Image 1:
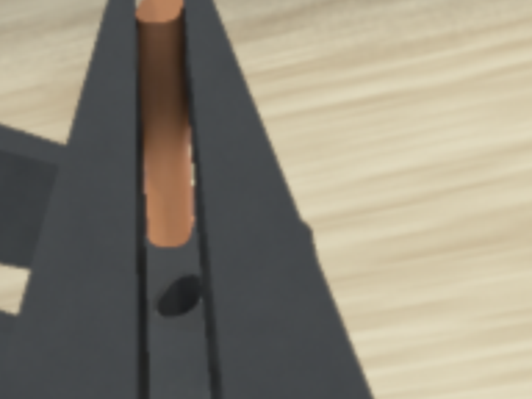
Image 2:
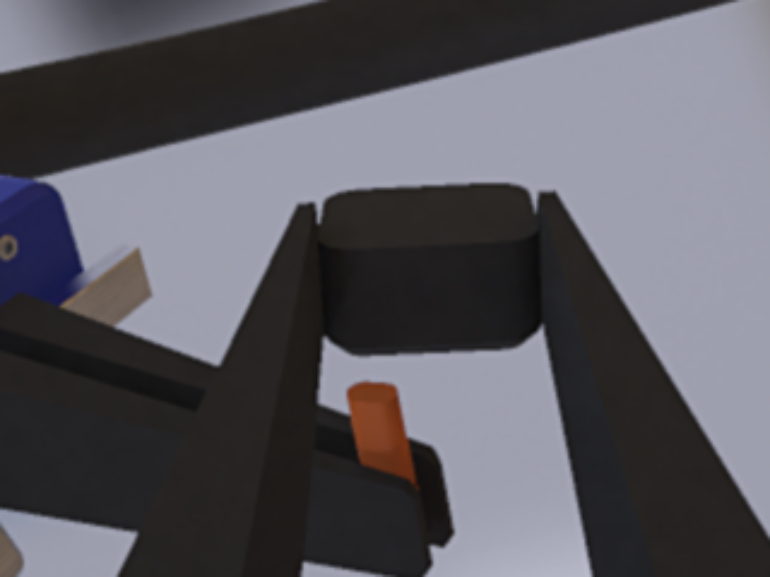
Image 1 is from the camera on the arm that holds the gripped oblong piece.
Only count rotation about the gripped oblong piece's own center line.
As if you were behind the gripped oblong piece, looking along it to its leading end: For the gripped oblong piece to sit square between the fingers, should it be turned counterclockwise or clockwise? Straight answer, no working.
Counterclockwise
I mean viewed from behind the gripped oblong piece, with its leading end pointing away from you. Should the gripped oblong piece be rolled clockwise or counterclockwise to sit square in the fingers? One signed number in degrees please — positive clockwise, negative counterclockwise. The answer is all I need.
-11
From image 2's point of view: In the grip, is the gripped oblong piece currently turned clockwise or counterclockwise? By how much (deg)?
11 degrees counterclockwise
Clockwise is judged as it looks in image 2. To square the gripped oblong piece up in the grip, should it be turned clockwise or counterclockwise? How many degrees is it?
11 degrees clockwise
